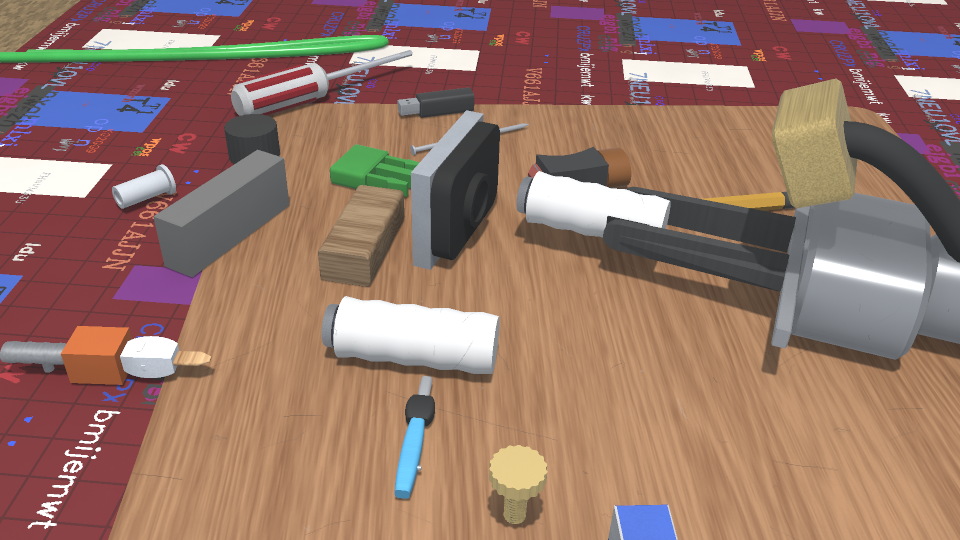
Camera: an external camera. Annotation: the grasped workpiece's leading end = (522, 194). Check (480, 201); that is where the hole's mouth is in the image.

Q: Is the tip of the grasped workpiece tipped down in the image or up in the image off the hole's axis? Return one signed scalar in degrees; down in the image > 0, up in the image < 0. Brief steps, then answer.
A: Tip at (522, 194)
50 mm back along its center line: (622, 216)
If it were straight, that would be at (622, 216)
The difference has a component of 0.0 px down in the image
At about 2.13 px/mm, that's 0.0 / 2.13 = 0.0 mm
Its back end leans asin(0.0 / 50) = 0° that way
Final answer: 0

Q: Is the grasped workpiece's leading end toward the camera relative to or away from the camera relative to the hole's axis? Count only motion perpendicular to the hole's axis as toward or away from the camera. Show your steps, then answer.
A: Tip at (522, 194), hole at (480, 201)
Gap along the axis ≈ 15.9 mm
Pushed straight in, it lands at (491, 187)
Its miss has a component of 7.3 px away from the camera
Scale that way ≈ 0.59 px/mm
Offset = 7.3 / 0.59 = 12.4 mm
Final answer: away

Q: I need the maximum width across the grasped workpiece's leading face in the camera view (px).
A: 35 px

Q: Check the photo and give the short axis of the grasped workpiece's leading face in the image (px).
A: 9 px

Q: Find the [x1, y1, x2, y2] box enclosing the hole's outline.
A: [473, 180, 488, 222]

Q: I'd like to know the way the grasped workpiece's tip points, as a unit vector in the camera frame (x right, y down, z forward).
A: [-0.93, -0.23, 0.27]

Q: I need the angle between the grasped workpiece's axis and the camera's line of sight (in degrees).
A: 76°

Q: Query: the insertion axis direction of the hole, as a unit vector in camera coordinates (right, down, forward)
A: [-0.93, -0.23, 0.27]

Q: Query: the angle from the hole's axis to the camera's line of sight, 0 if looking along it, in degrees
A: 73°

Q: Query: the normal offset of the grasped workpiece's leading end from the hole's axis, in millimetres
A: 14.7 mm
